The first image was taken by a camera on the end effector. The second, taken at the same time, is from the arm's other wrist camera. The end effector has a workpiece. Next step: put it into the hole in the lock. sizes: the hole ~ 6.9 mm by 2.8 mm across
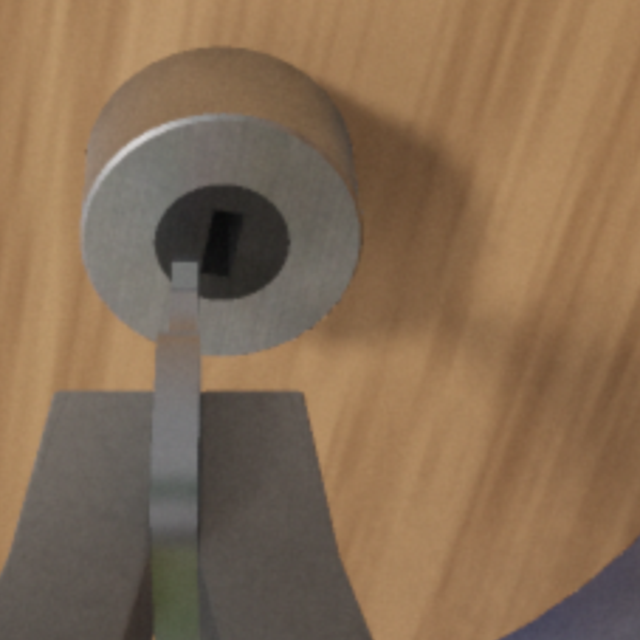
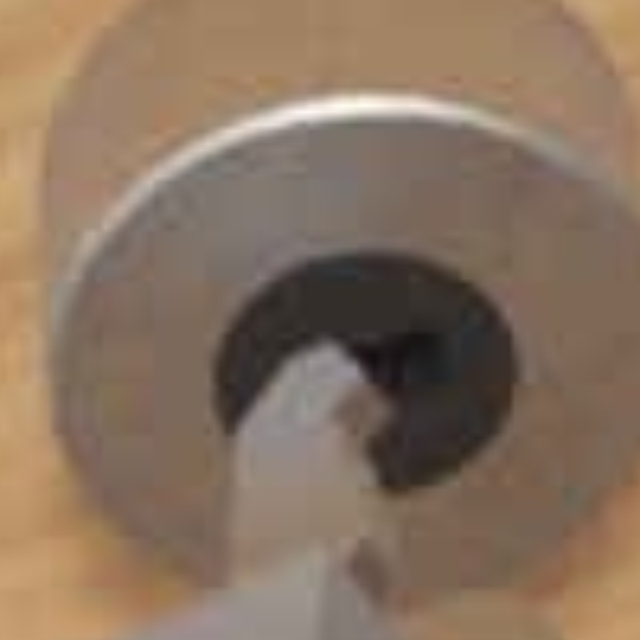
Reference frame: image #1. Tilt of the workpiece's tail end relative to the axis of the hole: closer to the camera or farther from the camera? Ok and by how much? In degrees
5° farther
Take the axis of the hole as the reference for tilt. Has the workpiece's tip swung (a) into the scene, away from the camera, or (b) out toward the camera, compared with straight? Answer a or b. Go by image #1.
b
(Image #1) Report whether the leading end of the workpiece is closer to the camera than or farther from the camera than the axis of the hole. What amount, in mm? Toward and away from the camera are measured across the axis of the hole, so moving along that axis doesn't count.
0 mm
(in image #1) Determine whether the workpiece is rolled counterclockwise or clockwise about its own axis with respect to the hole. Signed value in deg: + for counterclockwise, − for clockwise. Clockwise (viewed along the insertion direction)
11
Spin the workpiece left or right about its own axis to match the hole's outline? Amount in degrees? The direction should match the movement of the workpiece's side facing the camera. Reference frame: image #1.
11° right
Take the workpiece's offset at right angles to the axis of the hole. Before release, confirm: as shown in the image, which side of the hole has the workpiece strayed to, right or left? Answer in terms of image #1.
Left
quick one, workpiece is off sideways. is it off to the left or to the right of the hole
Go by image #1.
to the left
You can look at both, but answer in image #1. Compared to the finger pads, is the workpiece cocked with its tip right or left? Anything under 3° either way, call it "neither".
neither
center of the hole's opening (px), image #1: [222, 243]
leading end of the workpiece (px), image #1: [185, 264]
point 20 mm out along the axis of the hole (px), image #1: [225, 372]
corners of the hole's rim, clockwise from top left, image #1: [213, 208], [244, 213], [230, 277], [199, 272]
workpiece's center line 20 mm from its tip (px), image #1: [181, 416]
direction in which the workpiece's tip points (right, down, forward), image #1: [0.00, -0.69, 0.72]
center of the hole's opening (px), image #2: [365, 378]
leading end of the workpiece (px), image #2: [324, 370]
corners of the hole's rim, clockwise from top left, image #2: [273, 380], [433, 323], [457, 376], [299, 432]
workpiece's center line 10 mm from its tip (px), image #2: [317, 535]
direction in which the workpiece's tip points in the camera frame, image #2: [0.00, -0.69, 0.72]
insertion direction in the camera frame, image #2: [-0.09, -0.66, 0.74]
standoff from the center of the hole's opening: 3 mm
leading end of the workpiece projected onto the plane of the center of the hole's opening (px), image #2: [318, 324]
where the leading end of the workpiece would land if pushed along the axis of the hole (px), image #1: [185, 245]
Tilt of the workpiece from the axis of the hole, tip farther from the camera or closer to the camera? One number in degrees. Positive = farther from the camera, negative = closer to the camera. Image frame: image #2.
-1
